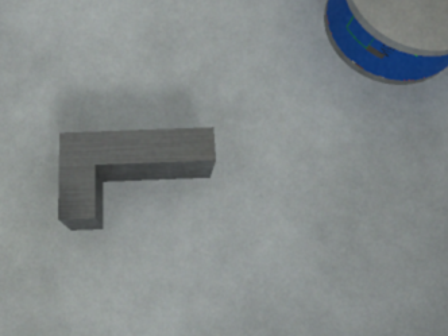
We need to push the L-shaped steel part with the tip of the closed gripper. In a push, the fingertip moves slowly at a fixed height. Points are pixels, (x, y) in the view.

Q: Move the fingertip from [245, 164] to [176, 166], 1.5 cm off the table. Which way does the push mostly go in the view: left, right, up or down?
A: left

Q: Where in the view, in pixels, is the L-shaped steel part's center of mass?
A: [124, 167]

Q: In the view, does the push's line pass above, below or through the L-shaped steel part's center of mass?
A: Through it

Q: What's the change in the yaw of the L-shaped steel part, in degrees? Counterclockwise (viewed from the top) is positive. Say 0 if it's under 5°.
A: 0
